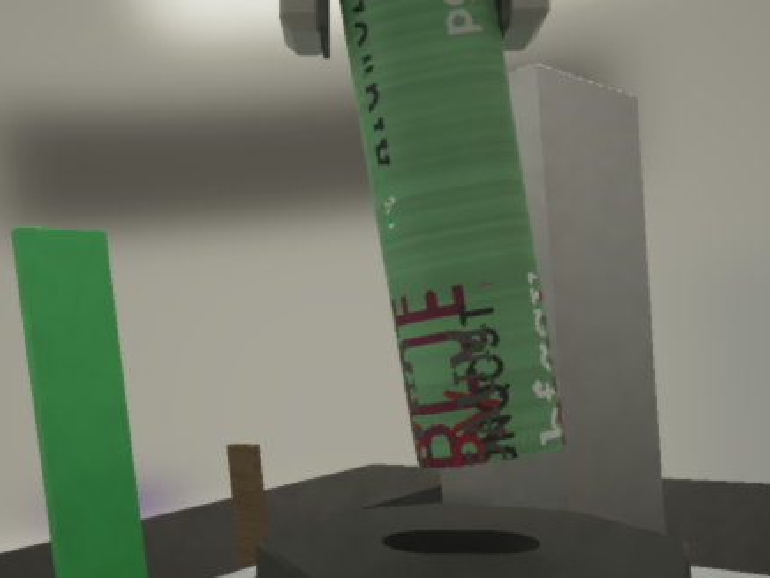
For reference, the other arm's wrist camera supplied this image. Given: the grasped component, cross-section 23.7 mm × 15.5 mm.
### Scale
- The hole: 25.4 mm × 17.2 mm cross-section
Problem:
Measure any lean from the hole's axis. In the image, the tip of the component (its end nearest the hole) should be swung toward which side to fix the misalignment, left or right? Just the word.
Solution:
left

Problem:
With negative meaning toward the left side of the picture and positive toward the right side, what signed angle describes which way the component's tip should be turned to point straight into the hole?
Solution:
-10°

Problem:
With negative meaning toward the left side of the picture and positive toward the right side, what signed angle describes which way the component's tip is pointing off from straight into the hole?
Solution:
+10°

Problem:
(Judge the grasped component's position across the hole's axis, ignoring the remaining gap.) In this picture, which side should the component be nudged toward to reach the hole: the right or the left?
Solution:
It should be nudged toward the left.

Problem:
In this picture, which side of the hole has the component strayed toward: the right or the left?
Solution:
It has strayed toward the right.
